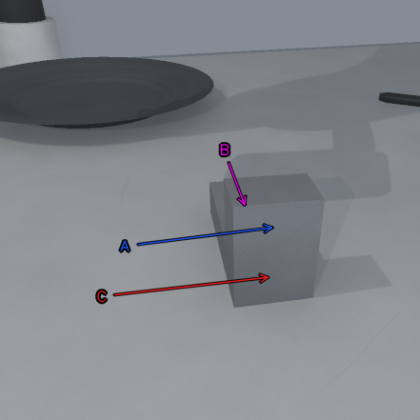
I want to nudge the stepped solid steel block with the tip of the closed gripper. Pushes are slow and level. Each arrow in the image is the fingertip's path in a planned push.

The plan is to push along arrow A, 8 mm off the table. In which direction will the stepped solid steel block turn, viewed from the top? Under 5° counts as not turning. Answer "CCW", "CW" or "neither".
CW
